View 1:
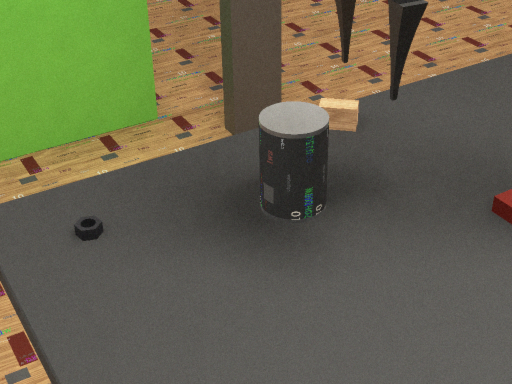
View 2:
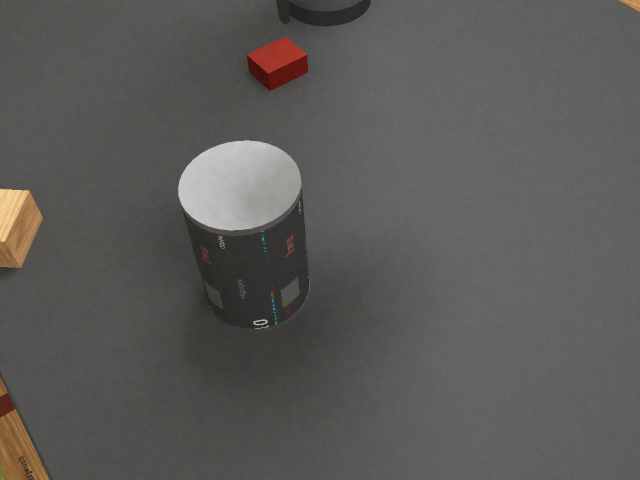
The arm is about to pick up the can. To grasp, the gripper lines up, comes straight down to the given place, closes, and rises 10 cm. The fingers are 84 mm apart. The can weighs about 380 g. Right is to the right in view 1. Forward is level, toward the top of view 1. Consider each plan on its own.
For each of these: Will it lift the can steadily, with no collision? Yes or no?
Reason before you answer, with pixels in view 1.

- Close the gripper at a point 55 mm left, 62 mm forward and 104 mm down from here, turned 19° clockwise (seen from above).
Open fingertips: (297, 126) and (308, 166)
Their height above the table: 84 mm
Way in: a finger hits the can at (296, 104).
Answer: No

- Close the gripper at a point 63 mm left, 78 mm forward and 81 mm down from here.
Open fingertips: (278, 103) and (312, 137)
Their height above the table: 107 mm
Way in: clear.
The fingers overlap it by 3 mm from their tips.
Width at the pads: 73 mm
Once gripped, the pads press on it head-on.
Weight: about 380 g
Center of mass: (293, 162), 2 mm horizontally from the middle of where it's gripped
The pads can hold that.
Answer: Yes

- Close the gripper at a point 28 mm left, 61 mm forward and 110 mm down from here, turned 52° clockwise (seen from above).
Open fingertips: (311, 169) and (343, 133)
Their height above the table: 78 mm
Way in: clear.
The fingers overlap it by 32 mm from their tips.
They meet a corner or a slope.
That's too steep for friction to hold.
Answer: No
